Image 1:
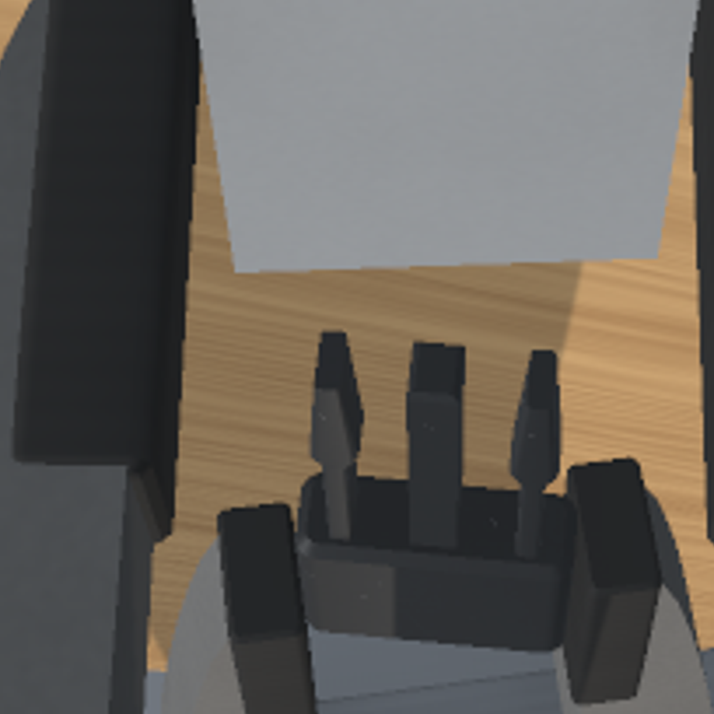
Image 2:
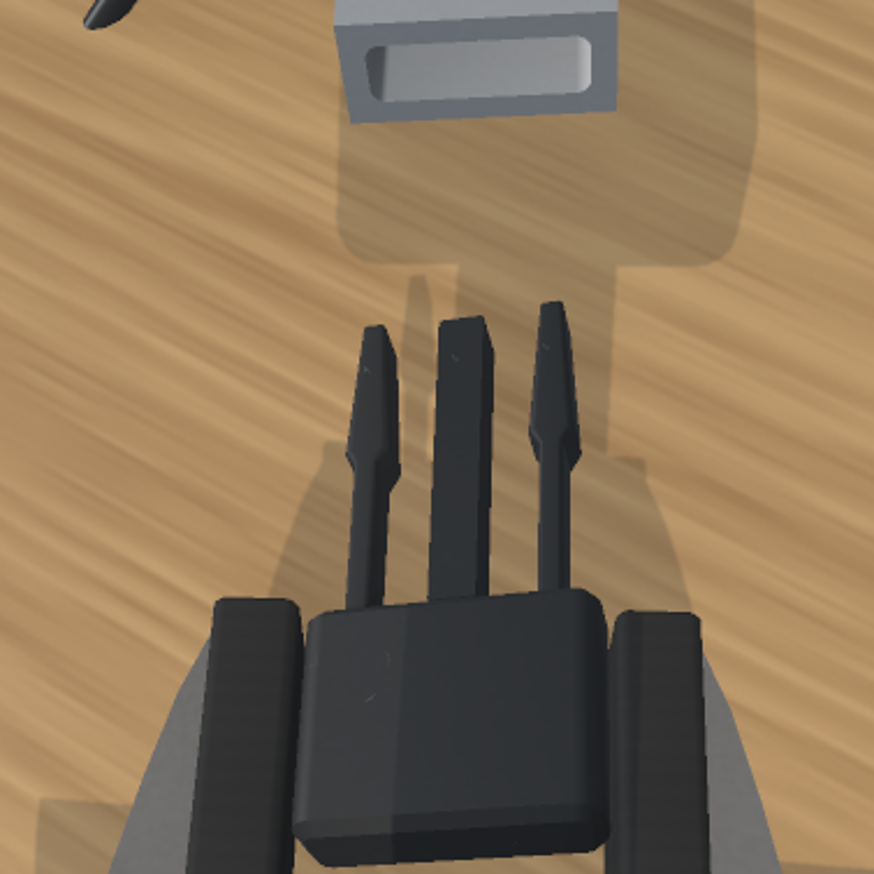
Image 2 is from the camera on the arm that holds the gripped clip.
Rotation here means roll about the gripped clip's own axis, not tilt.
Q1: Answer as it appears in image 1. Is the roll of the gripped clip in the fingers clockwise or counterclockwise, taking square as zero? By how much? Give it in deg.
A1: clockwise, 14°
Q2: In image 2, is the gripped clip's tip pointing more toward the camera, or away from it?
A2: away
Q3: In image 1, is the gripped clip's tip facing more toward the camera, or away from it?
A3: toward
